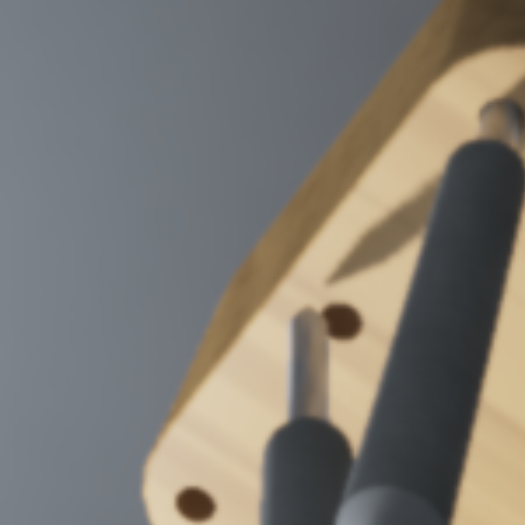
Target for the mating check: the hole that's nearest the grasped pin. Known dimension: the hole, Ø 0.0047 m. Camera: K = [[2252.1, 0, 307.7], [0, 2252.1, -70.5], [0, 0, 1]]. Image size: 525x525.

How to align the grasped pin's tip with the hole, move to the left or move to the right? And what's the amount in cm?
0.37 cm right
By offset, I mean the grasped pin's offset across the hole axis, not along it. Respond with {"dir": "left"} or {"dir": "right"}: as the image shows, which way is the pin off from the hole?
{"dir": "left"}
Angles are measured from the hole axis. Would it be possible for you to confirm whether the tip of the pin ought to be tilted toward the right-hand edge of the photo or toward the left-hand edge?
It ought to be tilted toward the right-hand edge.
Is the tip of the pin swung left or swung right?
It's swung left.
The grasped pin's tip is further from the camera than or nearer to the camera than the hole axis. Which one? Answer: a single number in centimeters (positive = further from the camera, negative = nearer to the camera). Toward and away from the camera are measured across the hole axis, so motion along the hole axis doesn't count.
-0.17
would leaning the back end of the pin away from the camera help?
yes
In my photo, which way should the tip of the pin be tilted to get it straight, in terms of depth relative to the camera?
Toward the camera
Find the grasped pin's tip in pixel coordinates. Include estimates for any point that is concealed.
(308, 306)
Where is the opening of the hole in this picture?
(340, 321)
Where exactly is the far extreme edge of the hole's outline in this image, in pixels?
(334, 339)
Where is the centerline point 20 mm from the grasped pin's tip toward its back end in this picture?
(308, 385)
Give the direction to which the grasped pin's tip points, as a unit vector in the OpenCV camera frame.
[0.00, -0.20, 0.98]
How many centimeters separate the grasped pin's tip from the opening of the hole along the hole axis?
0.22 cm
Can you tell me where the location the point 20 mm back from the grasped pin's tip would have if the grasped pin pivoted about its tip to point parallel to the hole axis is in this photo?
(266, 415)
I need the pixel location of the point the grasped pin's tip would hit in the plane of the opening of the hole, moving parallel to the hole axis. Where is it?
(312, 296)
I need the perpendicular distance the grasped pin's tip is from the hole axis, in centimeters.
0.40
